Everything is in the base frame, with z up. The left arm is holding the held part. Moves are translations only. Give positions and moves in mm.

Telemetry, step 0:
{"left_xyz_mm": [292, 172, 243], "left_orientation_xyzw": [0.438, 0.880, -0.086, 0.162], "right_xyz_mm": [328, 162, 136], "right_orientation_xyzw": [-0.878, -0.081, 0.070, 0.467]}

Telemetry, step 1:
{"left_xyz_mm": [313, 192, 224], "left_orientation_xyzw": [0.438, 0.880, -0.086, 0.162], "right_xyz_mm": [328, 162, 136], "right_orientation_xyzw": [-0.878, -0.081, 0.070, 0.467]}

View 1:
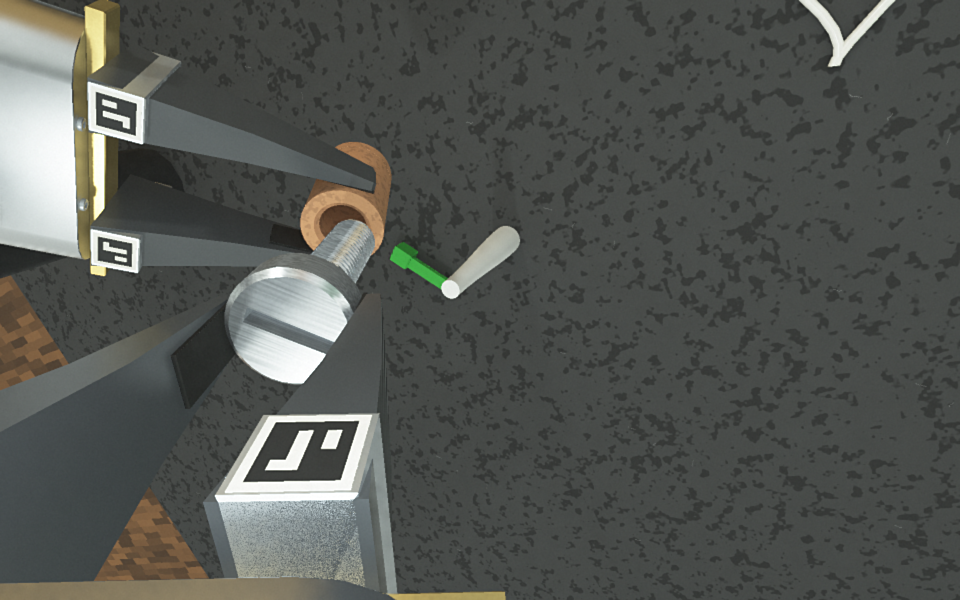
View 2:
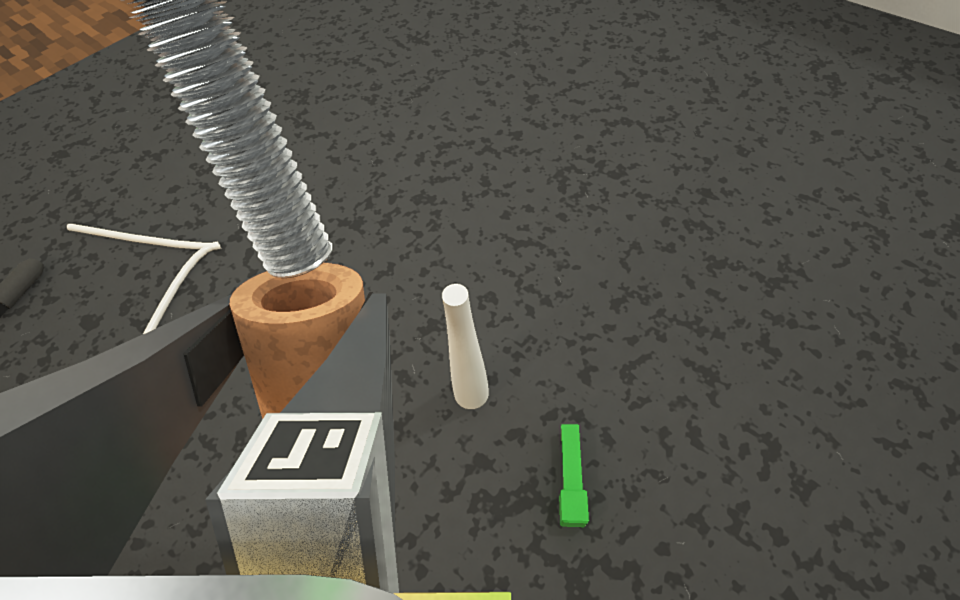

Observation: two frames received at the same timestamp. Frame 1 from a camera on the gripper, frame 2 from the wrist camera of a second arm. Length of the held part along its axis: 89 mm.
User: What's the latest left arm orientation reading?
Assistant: [0.438, 0.880, -0.086, 0.162]
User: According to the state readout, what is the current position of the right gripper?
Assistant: [328, 162, 136]
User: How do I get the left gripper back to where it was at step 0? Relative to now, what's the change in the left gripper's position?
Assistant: [-21, -20, 19]
